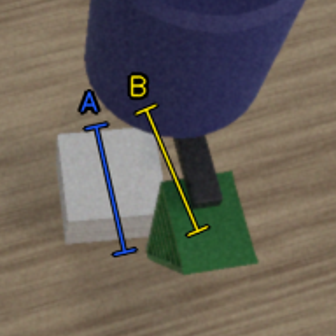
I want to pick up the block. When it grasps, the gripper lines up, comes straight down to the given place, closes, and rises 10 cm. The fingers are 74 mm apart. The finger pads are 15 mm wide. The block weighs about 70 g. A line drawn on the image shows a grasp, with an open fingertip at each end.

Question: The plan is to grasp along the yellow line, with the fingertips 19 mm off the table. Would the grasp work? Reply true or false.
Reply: false
